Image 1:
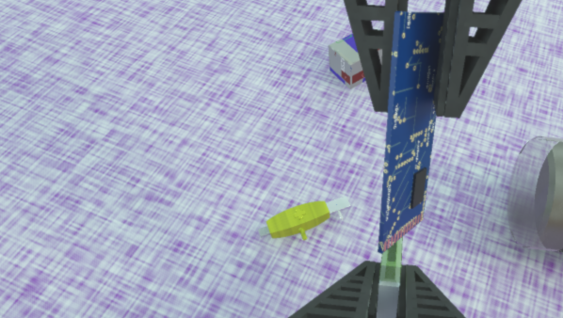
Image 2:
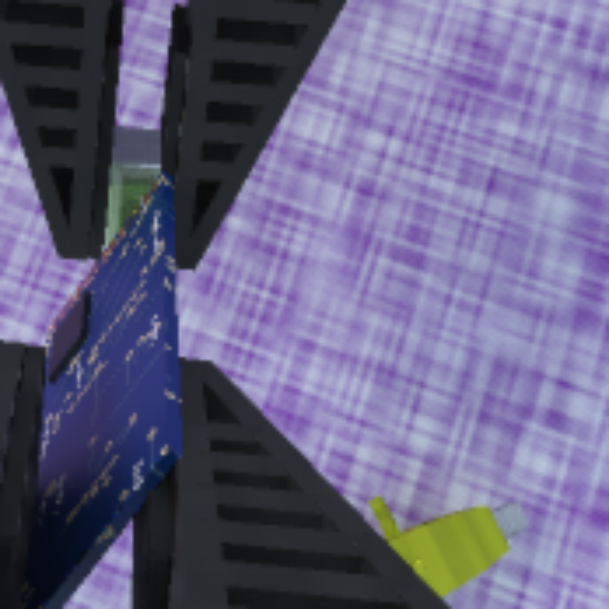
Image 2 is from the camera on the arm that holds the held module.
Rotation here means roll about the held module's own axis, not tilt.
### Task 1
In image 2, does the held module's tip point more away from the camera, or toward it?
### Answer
away
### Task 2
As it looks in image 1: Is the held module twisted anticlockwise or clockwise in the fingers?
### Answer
clockwise
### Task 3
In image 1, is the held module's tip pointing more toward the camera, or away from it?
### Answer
away
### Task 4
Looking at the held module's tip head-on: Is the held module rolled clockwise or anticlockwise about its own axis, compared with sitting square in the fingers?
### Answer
anticlockwise
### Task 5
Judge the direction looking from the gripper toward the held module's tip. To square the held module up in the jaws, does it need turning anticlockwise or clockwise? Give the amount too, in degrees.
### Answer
anticlockwise, 29°
